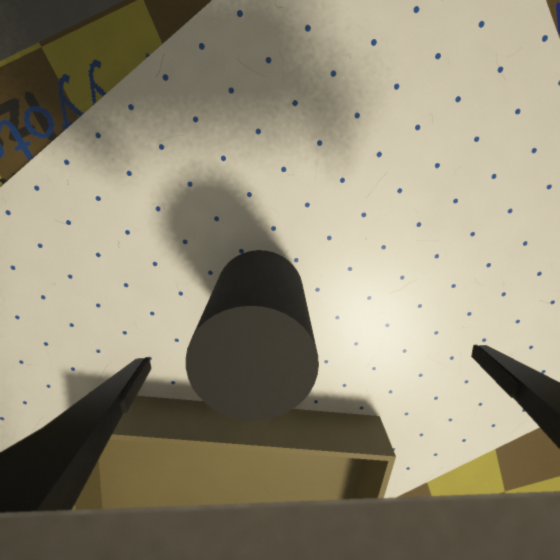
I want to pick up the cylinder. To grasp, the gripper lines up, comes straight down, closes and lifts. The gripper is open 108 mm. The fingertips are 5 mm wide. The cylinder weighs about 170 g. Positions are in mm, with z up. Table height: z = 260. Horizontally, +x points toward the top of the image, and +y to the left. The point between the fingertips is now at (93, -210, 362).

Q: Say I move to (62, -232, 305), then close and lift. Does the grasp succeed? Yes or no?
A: No

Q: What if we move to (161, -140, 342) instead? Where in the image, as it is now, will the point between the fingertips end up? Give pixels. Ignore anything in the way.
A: (94, 143)

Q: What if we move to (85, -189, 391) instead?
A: (241, 442)
